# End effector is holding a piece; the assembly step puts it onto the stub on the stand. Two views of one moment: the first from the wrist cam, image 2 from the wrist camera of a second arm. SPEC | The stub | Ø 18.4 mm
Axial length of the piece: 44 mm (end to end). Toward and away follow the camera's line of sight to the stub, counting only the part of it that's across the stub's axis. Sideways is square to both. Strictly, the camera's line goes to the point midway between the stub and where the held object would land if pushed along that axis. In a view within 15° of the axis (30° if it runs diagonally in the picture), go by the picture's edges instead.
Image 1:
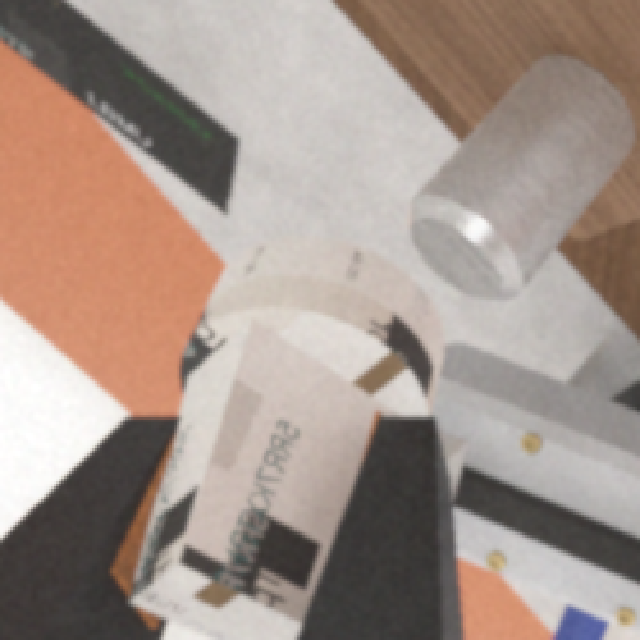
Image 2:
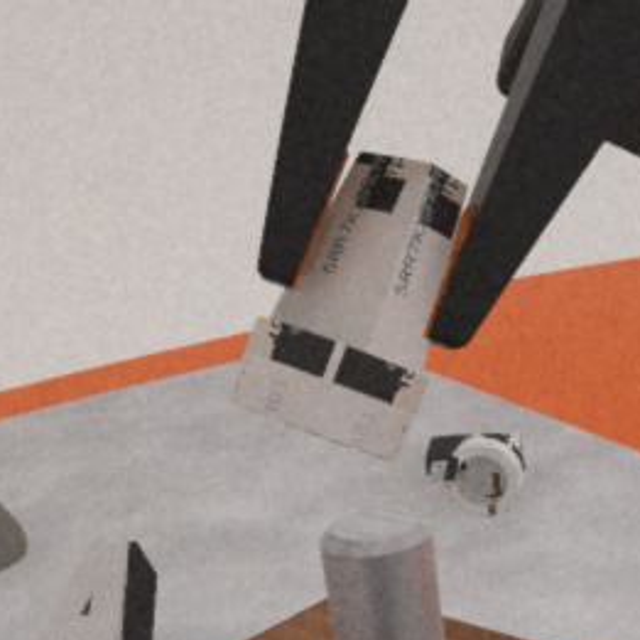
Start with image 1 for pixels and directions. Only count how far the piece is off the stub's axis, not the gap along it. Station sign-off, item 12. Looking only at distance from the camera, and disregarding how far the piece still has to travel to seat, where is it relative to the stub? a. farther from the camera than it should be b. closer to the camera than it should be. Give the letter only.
a
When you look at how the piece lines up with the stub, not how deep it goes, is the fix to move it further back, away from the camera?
No
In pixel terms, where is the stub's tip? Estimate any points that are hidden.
(456, 260)
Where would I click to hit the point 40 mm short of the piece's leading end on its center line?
(242, 584)
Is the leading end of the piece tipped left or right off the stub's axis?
left
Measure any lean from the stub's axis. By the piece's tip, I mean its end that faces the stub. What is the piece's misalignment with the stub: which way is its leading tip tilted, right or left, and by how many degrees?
Left, 14 degrees
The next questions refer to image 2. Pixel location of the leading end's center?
(312, 430)
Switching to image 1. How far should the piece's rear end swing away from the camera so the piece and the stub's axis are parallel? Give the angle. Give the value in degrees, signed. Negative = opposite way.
28
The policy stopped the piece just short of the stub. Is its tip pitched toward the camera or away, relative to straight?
Its tip is pitched away from the camera.
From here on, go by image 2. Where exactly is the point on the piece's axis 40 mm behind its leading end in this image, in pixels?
(404, 191)
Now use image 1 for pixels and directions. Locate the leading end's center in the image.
(333, 327)
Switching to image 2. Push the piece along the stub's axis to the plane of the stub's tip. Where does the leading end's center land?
(326, 529)
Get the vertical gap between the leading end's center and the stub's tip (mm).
16.6 mm
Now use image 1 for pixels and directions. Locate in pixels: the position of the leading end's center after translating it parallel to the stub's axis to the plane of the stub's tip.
(409, 240)
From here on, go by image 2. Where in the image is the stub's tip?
(374, 522)
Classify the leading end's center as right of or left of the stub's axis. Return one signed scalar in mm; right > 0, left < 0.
-7.7
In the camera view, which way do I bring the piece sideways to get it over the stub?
To the right
